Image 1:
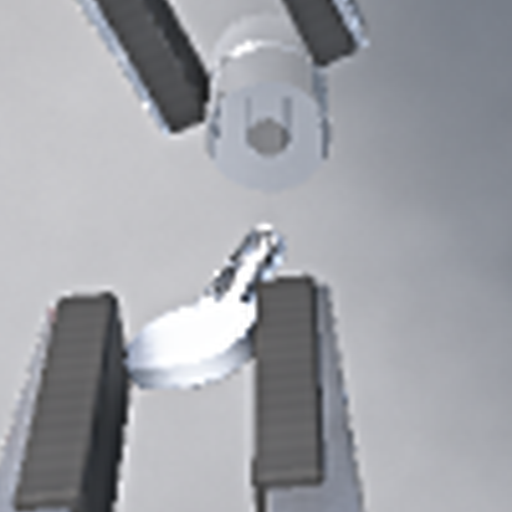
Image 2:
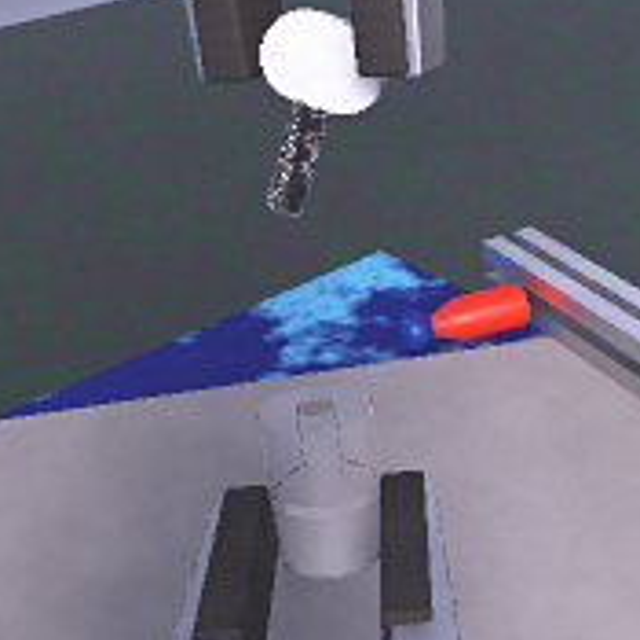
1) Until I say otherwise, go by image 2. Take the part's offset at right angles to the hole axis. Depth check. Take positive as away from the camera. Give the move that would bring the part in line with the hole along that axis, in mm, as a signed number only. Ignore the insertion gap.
+1.1
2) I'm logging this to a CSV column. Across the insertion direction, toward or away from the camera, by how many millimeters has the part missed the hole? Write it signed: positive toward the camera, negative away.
1.1
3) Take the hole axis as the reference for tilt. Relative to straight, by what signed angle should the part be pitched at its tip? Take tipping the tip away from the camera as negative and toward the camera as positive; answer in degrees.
+10°
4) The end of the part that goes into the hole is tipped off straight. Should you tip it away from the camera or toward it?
toward
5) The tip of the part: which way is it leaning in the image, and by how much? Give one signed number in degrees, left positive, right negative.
21°
